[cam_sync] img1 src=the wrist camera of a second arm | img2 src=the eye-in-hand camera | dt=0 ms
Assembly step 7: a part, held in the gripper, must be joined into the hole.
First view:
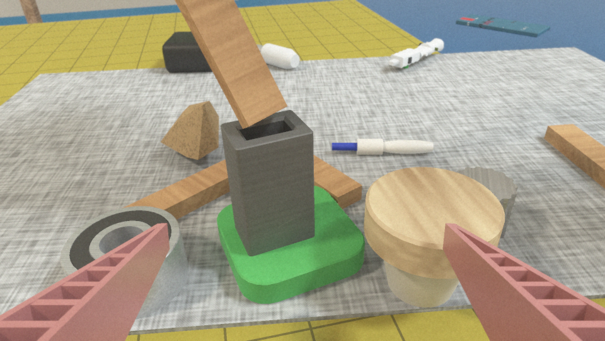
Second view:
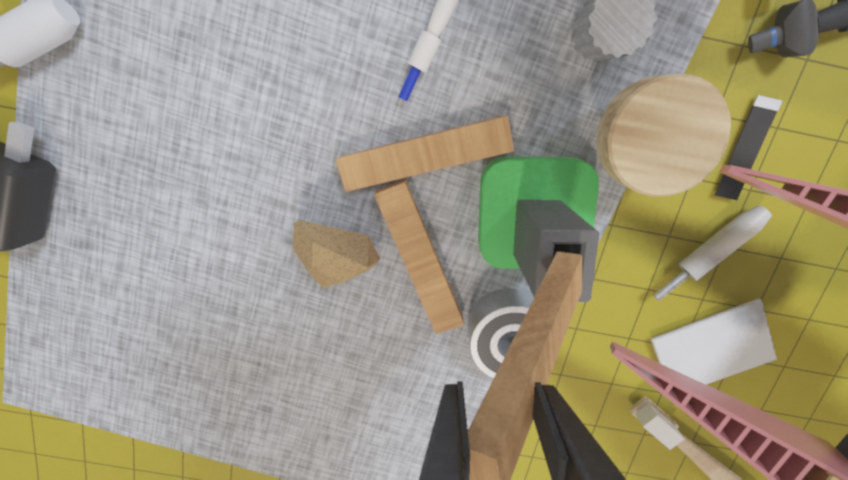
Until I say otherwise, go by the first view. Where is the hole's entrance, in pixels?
(265, 127)

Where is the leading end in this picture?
(265, 117)

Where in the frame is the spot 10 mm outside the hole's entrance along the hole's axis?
(263, 98)

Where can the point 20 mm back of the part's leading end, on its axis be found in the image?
(235, 60)

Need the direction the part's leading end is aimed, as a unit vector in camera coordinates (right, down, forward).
[0.45, 0.88, 0.17]

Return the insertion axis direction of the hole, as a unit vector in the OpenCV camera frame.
[0.03, 0.84, 0.54]

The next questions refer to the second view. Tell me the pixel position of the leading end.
(569, 271)

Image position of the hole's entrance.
(566, 267)

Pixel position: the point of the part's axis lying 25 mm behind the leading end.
(548, 321)

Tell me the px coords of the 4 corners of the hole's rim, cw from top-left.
(554, 245), (582, 245), (577, 288), (550, 288)

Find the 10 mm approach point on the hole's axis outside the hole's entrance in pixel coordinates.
(575, 279)

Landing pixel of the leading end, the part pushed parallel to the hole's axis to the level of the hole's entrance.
(566, 267)

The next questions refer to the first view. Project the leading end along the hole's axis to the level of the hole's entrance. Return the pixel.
(265, 127)

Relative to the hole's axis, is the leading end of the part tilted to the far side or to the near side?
near side

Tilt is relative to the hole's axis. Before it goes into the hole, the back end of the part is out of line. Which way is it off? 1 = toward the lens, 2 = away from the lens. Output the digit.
2

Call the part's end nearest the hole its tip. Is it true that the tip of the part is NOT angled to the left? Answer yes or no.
yes

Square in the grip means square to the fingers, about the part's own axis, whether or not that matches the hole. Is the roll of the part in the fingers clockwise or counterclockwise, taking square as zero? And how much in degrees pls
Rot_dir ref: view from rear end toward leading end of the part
11.0° counterclockwise

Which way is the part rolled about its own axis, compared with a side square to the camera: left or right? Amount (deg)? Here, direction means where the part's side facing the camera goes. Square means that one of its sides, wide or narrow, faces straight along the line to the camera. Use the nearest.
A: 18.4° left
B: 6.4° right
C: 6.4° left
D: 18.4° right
D

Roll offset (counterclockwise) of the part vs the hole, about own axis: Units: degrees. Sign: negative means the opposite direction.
6.7
